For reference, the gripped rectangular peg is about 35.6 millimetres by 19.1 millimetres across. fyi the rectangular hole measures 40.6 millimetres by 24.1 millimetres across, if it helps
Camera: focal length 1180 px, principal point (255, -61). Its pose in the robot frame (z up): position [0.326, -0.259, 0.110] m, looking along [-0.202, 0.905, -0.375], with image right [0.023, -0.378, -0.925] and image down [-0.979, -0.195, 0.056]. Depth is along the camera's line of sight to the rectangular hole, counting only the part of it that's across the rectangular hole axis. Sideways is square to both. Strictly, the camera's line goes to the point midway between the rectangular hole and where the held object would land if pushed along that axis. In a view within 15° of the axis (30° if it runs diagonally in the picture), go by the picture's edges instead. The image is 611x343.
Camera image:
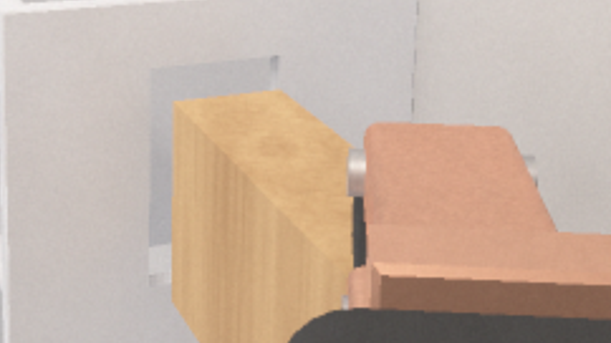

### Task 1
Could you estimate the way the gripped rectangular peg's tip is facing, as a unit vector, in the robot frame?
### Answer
[0.00, 1.00, 0.00]
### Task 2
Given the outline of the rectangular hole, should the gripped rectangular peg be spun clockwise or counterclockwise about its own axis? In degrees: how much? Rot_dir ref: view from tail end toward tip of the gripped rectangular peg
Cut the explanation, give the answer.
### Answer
0°
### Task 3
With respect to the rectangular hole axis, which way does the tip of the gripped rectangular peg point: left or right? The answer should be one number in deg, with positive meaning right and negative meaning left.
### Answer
0
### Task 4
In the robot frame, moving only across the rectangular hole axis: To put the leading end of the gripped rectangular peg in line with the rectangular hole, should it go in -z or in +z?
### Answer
-z
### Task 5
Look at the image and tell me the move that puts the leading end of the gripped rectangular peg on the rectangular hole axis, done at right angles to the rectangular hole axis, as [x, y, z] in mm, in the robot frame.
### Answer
[0.1, 0.0, -1.8]
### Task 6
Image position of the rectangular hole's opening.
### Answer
(214, 170)
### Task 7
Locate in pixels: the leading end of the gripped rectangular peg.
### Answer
(223, 192)
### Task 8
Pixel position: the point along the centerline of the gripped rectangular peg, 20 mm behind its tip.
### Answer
(268, 242)
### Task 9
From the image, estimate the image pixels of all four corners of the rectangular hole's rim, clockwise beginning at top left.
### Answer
(150, 68), (279, 55), (273, 265), (149, 286)
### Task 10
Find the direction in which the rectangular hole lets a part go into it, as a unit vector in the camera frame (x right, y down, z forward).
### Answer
[-0.38, -0.19, 0.90]
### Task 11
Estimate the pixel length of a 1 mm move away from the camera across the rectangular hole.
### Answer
4.9
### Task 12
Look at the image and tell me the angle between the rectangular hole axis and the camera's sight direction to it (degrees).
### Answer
30°
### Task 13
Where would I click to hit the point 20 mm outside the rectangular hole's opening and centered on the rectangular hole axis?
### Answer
(257, 216)
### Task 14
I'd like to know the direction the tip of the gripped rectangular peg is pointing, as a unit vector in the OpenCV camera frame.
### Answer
[-0.38, -0.19, 0.91]
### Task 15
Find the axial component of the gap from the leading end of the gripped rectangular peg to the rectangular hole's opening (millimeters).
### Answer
9 mm
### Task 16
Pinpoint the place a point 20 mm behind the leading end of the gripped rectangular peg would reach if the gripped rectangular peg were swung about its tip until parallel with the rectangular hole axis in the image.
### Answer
(268, 242)
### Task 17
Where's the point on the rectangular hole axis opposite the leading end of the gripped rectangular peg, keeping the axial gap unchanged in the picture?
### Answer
(233, 190)
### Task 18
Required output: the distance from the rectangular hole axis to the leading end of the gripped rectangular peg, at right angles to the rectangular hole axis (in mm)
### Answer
2 mm
